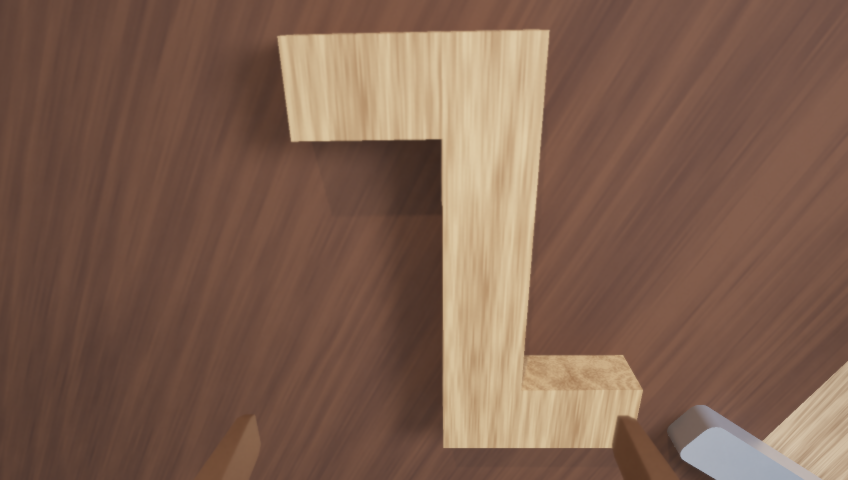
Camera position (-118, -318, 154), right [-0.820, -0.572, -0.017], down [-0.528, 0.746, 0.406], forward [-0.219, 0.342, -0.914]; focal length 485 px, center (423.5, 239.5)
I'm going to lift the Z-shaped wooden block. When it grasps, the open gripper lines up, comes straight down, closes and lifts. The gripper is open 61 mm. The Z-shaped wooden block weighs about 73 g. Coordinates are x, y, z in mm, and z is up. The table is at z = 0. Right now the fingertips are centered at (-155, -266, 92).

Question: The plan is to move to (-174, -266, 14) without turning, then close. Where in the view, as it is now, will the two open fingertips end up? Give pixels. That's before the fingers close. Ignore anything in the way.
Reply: (389, 275) and (576, 274)

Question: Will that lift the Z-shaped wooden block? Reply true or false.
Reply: true

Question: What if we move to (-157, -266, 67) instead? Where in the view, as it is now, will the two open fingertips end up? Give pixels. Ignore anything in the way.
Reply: (302, 348) and (583, 348)

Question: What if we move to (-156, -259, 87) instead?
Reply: (254, 437) and (581, 439)

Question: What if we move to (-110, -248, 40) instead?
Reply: (139, 246) and (371, 245)

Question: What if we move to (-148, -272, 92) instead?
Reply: (237, 388) and (610, 388)

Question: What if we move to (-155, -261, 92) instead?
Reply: (244, 447) and (593, 449)

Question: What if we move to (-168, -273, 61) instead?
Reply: (366, 334) and (632, 334)

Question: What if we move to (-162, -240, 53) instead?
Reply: (284, 390) and (513, 390)

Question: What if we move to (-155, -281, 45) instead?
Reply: (345, 252) and (591, 251)
